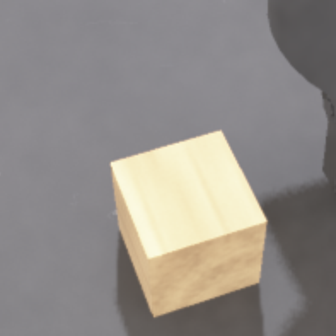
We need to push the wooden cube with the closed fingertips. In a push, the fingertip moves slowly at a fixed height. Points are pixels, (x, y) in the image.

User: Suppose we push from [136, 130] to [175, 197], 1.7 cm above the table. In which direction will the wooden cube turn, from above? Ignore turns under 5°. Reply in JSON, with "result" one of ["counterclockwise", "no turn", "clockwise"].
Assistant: {"result": "no turn"}
